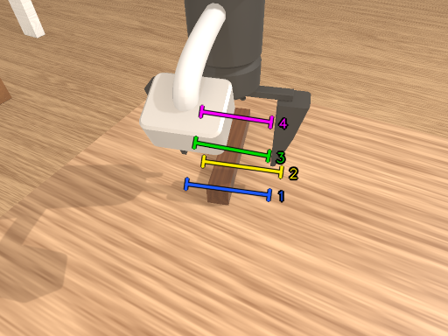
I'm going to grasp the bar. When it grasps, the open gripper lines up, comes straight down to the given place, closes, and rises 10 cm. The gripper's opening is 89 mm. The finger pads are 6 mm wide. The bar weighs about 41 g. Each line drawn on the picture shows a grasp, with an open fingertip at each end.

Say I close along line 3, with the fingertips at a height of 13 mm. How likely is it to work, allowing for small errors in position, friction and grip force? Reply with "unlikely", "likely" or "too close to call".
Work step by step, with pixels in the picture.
Open fingertips: (195, 142) and (268, 156)
Way in: clear.
The fingers overlap it by 8 mm from their tips.
Width at the pads: 22 mm
Once gripped, the pads press on it about 5° from head-on.
Weight: about 41 g
Center of mass: (231, 150), 1 mm horizontally from the middle of where it's gripped
The pads can hold that.
Answer: likely
